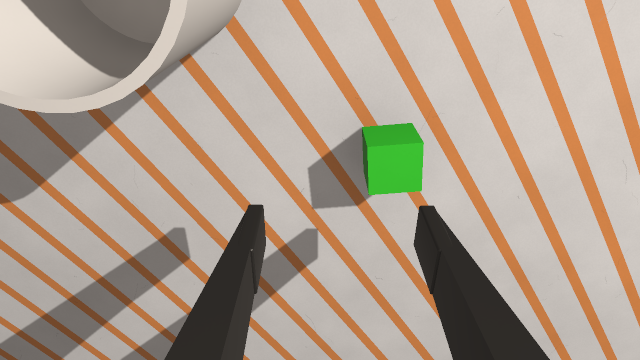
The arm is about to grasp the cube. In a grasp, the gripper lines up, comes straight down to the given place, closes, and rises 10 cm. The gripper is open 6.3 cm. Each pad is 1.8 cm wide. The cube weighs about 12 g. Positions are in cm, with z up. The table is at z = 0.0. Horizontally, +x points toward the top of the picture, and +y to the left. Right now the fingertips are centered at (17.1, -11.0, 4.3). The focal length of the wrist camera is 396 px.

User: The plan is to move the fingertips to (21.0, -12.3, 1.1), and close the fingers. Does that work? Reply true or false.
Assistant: false
